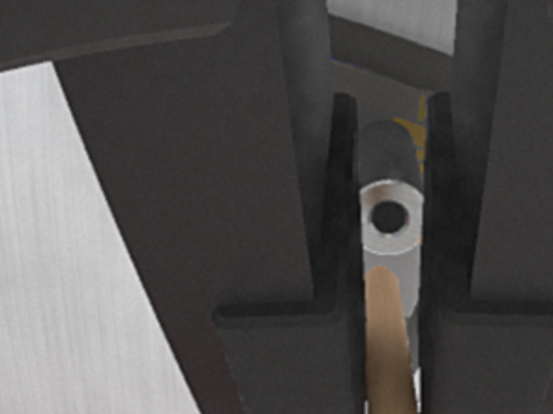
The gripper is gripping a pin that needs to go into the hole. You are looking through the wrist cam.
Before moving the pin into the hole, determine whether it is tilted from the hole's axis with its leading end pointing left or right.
left

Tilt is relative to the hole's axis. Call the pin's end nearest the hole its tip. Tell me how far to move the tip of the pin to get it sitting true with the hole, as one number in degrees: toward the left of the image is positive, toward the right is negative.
-1.8°
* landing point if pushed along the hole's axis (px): (377, 235)
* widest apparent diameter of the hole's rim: 36 px
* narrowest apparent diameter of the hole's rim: 32 px
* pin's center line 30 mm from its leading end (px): (391, 396)
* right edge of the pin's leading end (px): (390, 275)

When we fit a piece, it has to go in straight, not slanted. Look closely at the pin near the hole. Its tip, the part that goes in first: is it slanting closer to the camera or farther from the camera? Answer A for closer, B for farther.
B
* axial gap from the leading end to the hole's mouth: 1.5 cm

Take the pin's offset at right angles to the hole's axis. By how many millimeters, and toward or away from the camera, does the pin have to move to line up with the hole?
3 mm toward the camera.

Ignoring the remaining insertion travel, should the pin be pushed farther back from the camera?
No.
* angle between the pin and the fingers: 65.1°
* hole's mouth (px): (388, 219)
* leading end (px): (378, 276)
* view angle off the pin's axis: 23.3°
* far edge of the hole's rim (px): (389, 235)
